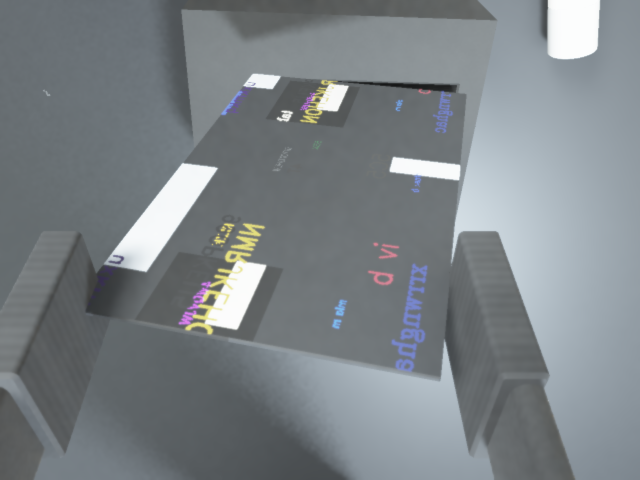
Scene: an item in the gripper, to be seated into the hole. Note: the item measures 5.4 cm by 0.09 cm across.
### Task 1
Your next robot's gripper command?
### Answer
Tilt the item's rear end 14° to the right, pivoting on its leading end. Shift the item 6.1 mm away from the viewer. Then guide it straight in.
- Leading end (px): (356,84)
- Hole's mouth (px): (356,87)
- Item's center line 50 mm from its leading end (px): (307,197)
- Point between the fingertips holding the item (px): (273,276)
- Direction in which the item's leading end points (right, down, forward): [0.24, -0.62, 0.75]
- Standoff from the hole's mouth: 14.5 mm
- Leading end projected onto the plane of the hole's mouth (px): (352,65)
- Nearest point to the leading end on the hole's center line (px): (359,107)
